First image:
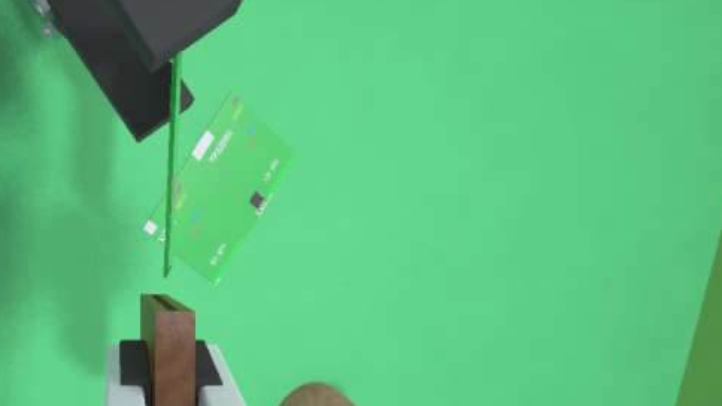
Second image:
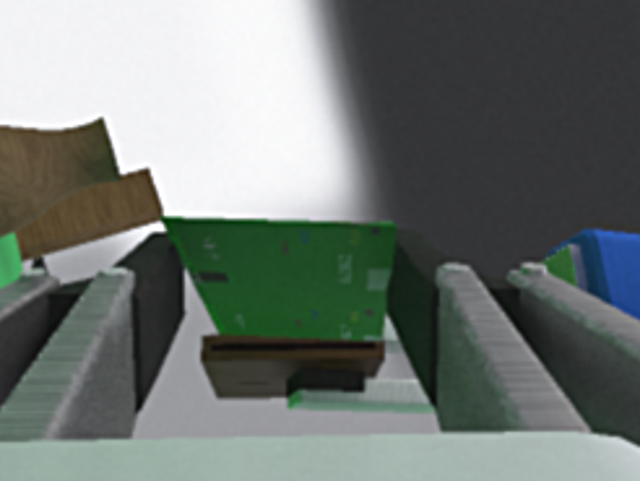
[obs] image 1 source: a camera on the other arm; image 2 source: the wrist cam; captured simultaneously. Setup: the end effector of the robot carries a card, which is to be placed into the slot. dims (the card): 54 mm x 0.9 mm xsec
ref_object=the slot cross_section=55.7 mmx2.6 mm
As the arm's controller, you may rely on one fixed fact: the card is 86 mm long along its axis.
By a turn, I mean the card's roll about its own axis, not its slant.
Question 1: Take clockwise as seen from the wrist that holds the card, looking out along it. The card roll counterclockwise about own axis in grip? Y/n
No
